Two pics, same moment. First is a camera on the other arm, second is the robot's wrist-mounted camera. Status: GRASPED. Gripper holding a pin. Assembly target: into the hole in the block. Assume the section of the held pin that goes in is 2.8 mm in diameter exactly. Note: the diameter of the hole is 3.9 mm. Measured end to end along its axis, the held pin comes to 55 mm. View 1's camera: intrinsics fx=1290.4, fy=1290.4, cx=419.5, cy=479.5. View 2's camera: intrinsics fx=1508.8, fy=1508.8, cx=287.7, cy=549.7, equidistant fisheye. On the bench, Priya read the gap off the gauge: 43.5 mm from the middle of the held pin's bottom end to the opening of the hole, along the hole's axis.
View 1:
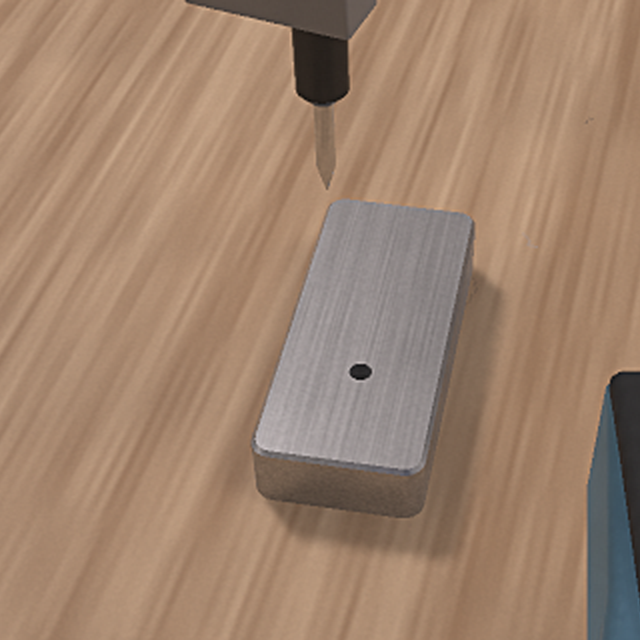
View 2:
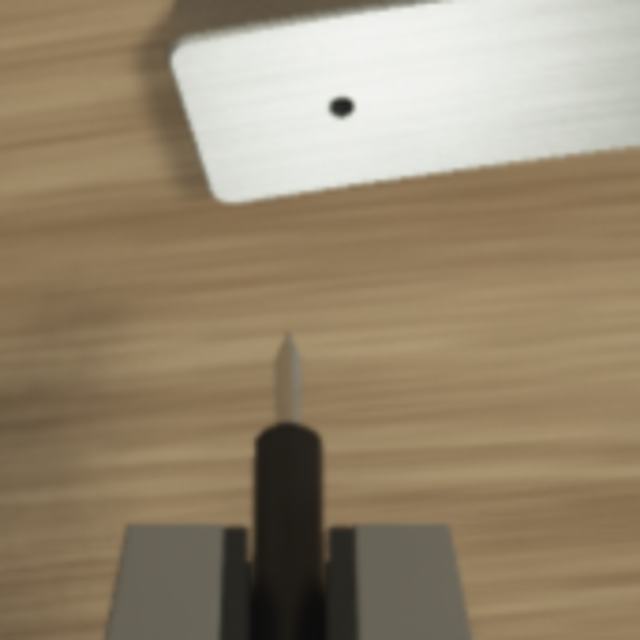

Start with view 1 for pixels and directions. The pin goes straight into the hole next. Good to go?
No. Shift the pin 4.1 mm right and 5.8 mm farther from the camera. Then slide it straight in.
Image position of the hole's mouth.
(360, 371)
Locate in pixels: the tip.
(327, 188)
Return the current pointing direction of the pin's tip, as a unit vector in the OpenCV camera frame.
[-0.02, 0.63, 0.77]
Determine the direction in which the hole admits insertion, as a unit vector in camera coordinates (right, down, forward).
[-0.02, 0.63, 0.77]
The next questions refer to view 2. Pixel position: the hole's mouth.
(341, 107)
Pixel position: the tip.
(288, 332)
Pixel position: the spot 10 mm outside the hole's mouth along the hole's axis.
(343, 154)
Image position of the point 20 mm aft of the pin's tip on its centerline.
(288, 471)
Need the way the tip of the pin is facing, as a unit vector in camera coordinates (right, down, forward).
[0.00, -0.81, 0.59]
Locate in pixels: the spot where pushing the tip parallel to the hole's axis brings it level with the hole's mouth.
(288, 98)
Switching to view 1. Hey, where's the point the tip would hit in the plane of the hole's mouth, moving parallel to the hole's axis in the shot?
(337, 397)
